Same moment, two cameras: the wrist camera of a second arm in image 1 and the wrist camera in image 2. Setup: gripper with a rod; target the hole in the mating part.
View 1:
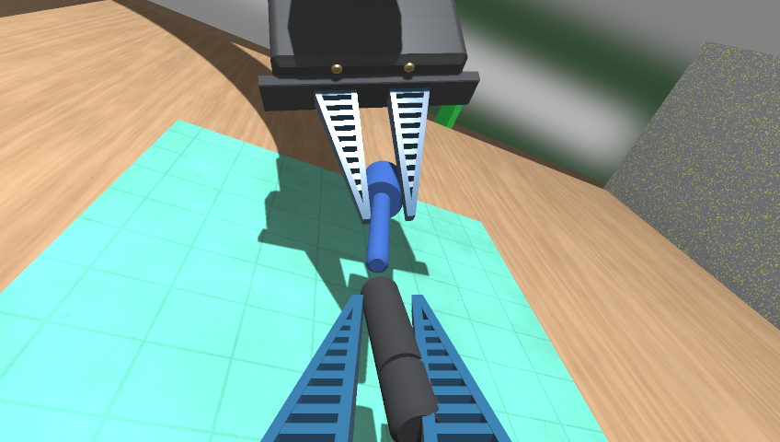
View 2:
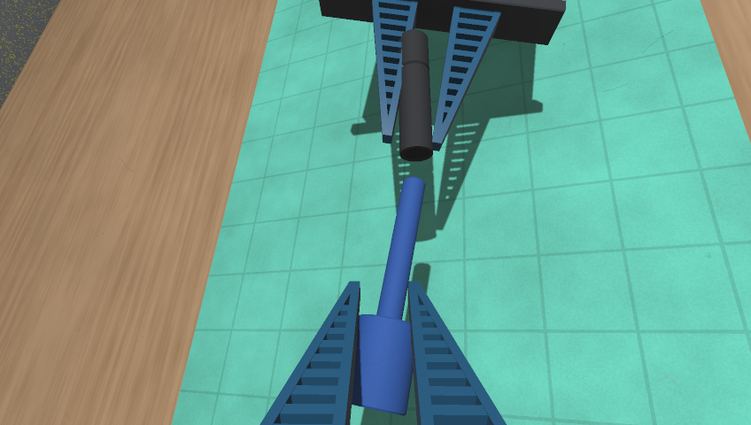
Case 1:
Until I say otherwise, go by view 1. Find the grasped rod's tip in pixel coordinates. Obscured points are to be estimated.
x=377, y=265

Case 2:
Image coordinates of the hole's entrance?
x=379, y=292

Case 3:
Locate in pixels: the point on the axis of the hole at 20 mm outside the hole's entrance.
x=371, y=263

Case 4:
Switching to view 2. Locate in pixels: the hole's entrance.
x=416, y=154

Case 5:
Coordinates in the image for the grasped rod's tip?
x=414, y=180

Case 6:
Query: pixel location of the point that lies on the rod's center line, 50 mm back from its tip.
x=389, y=315

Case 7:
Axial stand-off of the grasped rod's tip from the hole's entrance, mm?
12 mm

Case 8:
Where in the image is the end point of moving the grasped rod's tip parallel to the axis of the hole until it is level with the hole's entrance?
x=413, y=150

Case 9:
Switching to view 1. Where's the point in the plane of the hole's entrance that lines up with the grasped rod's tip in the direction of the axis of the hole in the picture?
x=382, y=284

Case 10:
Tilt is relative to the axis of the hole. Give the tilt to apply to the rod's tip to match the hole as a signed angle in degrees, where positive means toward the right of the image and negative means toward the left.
+12°

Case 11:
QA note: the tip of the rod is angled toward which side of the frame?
Left

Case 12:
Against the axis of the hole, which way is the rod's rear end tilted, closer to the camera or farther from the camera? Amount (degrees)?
closer, 2°

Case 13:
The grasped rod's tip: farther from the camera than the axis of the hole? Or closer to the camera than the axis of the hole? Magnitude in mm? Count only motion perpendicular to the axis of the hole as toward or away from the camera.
closer, 3 mm

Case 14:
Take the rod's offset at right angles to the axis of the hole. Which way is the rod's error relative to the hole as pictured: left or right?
Right

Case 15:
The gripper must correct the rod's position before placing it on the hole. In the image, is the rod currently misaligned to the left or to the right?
To the right

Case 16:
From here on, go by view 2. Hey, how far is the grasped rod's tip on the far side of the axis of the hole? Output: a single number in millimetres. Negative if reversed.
-3
